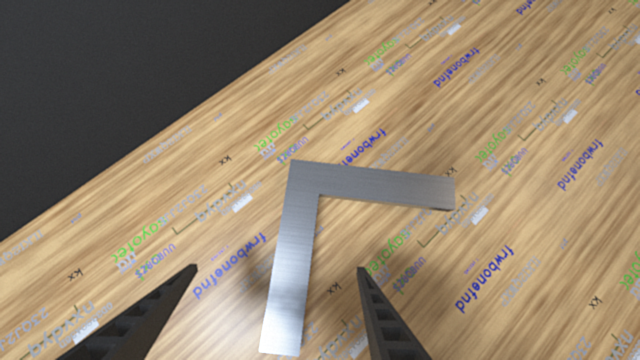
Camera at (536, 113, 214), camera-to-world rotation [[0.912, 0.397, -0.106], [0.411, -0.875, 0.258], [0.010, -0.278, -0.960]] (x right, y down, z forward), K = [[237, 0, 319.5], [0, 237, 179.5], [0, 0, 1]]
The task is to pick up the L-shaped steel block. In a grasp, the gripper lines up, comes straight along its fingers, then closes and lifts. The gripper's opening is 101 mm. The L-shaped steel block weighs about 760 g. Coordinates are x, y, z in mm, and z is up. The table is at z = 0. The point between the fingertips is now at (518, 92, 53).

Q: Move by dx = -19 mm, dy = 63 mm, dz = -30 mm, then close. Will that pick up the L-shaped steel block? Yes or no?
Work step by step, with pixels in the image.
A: Open fingertips: (236, 181) and (357, 183)
Their height above the table: 23 mm
Way in: clear.
Between the pads: nothing. They close 11 mm short of it.
Answer: No

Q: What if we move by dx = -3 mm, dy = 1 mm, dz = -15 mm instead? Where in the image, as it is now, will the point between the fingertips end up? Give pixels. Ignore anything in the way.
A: (277, 264)

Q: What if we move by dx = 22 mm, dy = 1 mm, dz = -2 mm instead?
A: (309, 281)
